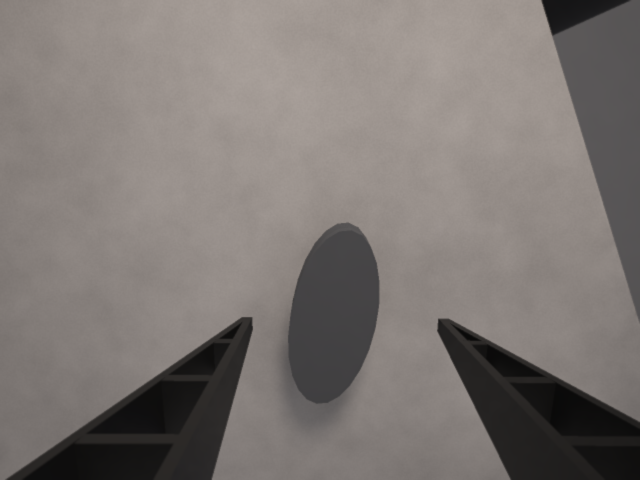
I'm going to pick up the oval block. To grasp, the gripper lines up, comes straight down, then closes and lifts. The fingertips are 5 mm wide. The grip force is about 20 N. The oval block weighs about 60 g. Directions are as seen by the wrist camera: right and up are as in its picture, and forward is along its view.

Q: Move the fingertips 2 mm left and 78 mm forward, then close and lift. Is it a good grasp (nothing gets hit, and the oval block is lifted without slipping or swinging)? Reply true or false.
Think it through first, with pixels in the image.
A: Open fingertips: (272, 293) and (392, 294)
Their height above the table: 8 mm
Way in: clear.
The fingers overlap it by 12 mm from their tips.
Width at the pads: 43 mm
Once gripped, the pads press on it about 5° from head-on.
Weight: about 60 g
Center of mass: (332, 313), 10 mm horizontally from the middle of where it's gripped
The pads can hold that.
Answer: true

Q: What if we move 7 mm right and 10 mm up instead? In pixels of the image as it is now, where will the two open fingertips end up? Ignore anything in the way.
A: (273, 295) and (458, 296)

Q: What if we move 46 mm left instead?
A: (120, 323) and (305, 324)

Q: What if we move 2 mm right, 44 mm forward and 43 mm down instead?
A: (273, 398) and (415, 399)

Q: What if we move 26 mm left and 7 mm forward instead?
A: (182, 319) and (359, 321)

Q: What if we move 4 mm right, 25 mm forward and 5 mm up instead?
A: (272, 297) and (430, 299)

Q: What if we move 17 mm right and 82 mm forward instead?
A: (307, 293) and (426, 294)

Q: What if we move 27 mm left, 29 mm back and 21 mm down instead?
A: (139, 419) and (370, 420)

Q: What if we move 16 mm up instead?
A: (252, 275) and (437, 277)
